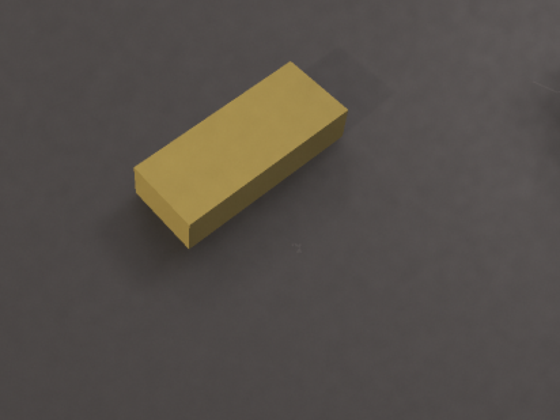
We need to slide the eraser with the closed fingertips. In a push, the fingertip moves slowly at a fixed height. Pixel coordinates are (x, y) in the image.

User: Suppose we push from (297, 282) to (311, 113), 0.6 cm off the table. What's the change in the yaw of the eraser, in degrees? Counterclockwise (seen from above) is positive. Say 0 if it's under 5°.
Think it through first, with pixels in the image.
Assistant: In the image, it goes mostly up.
The center of mass is at (242, 151).
The push's line passes right of the center of mass.
Pushing up, right of the center of mass, turns it counterclockwise.
Answer: 22
